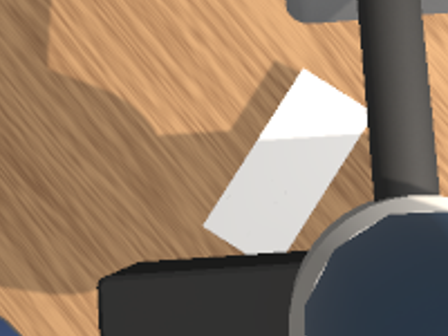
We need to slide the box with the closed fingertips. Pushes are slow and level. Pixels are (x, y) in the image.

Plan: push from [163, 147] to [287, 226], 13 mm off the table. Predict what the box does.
It slides, and turns counterclockwise by about 50° (seen from above).
